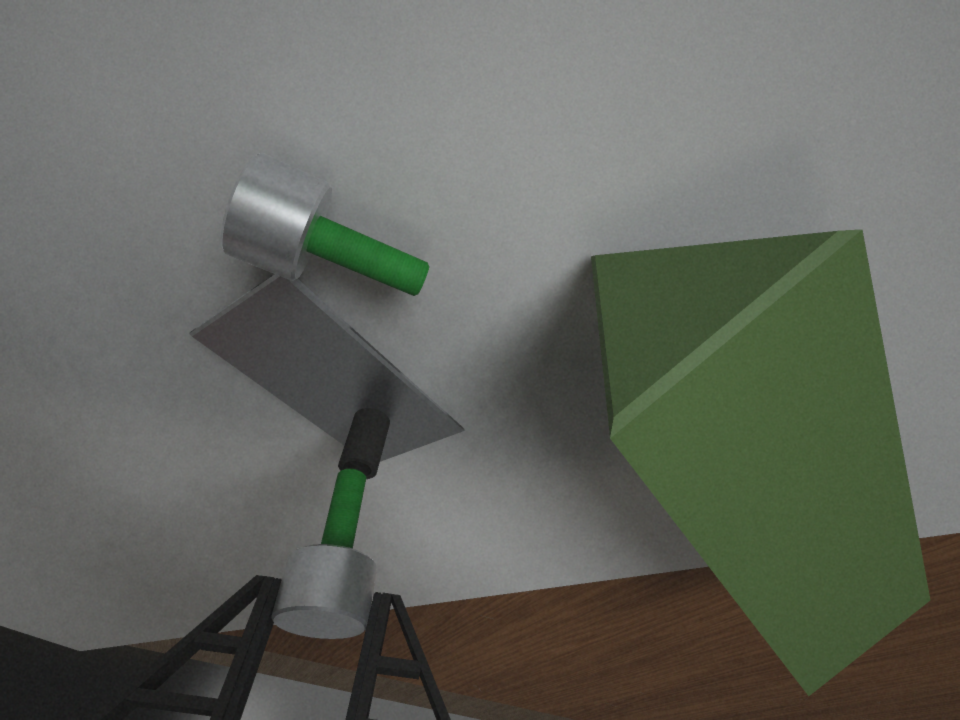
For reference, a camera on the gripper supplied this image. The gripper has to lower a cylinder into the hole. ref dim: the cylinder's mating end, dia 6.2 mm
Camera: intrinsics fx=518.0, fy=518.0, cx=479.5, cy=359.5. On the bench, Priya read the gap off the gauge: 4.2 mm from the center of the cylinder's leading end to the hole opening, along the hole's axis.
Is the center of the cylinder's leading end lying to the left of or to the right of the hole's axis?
Left
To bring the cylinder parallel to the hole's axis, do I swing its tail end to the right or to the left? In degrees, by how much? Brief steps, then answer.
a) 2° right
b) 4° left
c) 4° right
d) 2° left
Tip at [352, 474]
30 mm back along its center line: [320, 622]
If it were straight, that would be at [308, 621]
The difference has a component of 12.0 px to the right
At about 5.73 px/mm, that's 12.0 / 5.73 = 2.1 mm
Its tail end leans asin(2.1 / 30) = 4° that way, so its tip points to the left
Answer: b
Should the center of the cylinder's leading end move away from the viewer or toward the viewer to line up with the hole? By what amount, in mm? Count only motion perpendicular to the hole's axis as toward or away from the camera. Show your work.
Tip at [352, 474], hole at [357, 469]
Gap along the axis ≈ 4.2 mm
Pushed straight in, it lands at [357, 458]
Its miss has a component of 10.0 px toward the viewer
Scale that way ≈ 2.33 px/mm
Offset = 10.0 / 2.33 = 4.3 mm
Answer: 4.3 mm away
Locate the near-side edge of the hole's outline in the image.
[359, 461]
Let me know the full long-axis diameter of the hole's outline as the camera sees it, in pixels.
28
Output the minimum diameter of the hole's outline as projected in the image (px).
15
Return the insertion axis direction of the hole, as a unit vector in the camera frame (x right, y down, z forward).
[0.09, -0.71, 0.70]
